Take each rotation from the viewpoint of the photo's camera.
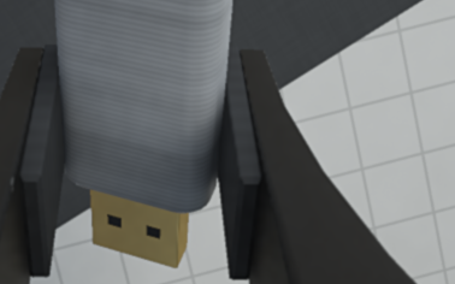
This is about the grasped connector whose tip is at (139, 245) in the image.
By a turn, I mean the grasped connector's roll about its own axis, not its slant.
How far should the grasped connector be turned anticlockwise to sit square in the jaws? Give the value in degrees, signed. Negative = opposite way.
20
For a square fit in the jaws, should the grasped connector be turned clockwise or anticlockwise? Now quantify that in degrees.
20° anticlockwise
